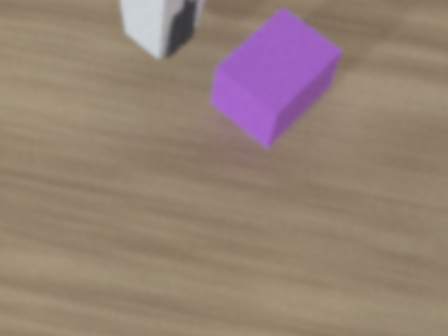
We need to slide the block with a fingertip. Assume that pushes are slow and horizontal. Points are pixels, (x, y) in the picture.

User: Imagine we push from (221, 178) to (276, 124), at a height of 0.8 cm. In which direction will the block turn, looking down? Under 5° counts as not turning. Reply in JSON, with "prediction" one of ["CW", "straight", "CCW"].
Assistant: {"prediction": "CCW"}
